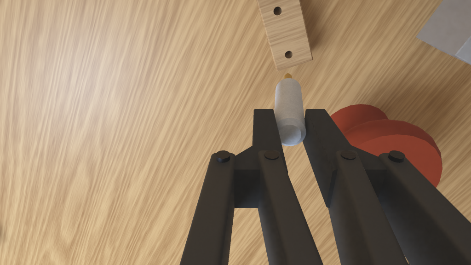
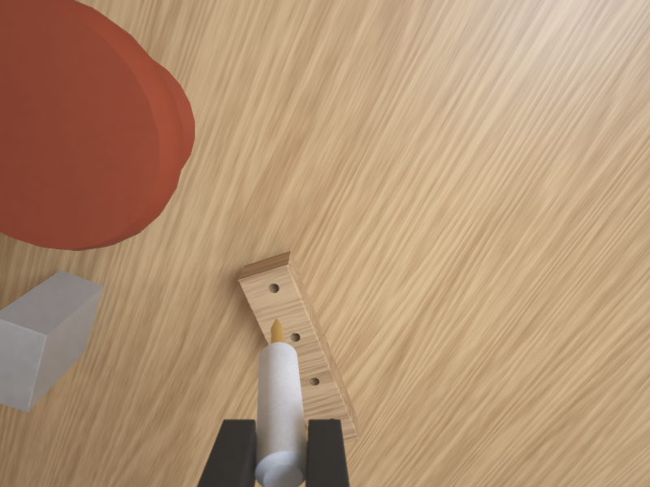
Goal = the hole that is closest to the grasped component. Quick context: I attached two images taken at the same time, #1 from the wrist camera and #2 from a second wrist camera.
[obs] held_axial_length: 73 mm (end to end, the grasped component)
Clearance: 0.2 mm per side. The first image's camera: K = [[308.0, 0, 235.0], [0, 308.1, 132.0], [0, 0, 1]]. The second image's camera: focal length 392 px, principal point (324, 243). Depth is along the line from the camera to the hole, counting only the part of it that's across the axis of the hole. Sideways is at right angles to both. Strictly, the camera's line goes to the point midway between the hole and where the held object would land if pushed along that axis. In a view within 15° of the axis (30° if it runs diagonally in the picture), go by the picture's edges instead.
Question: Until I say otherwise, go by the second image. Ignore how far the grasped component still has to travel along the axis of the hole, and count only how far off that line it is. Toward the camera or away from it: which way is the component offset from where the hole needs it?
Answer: Toward
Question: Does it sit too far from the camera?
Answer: No.
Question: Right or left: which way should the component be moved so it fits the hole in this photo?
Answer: left
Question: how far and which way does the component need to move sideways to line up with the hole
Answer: 4.4 mm left
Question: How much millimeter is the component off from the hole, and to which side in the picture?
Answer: 4.4 mm to the right
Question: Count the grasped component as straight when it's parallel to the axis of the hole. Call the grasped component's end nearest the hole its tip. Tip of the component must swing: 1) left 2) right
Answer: 2
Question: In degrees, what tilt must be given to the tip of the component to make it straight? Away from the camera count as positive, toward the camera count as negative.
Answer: -2°
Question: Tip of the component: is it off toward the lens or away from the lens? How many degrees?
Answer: Away from the lens, 2°
